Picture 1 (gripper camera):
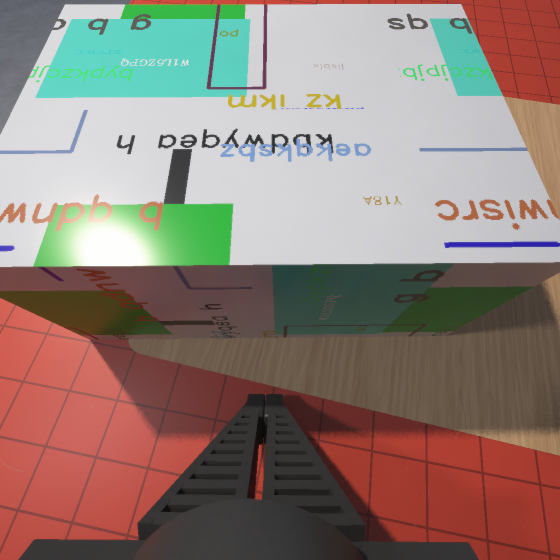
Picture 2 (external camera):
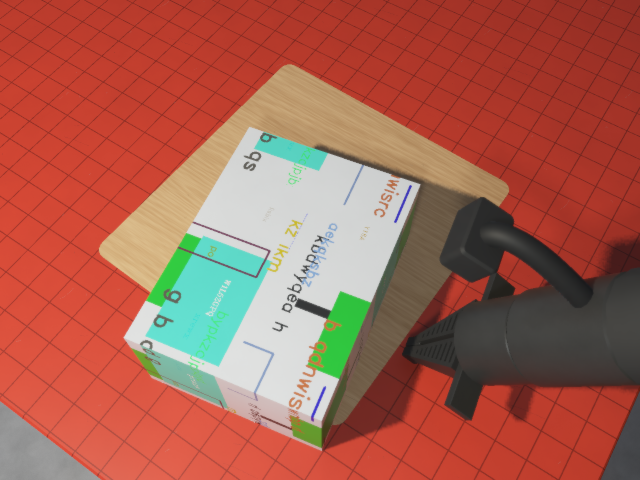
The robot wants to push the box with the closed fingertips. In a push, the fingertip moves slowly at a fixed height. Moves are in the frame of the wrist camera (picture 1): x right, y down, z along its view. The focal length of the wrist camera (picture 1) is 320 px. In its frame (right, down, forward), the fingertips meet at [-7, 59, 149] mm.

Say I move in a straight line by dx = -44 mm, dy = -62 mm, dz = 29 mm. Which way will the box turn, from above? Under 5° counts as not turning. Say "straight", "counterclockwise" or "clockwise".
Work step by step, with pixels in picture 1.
The push goes from [265, 407] to [188, 274].
In picture 1, it goes mostly up.
The center of mass is at [266, 180]. Projected to the push's height, it's at [268, 219].
The push's line passes left of the center of mass.
Pushing up, left of the center of mass, turns it clockwise.
Answer: clockwise

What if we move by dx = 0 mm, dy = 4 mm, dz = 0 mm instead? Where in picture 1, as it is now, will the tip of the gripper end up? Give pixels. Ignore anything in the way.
[265, 415]

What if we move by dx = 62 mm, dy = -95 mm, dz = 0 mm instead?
[397, 203]

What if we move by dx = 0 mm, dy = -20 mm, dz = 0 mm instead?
[265, 363]
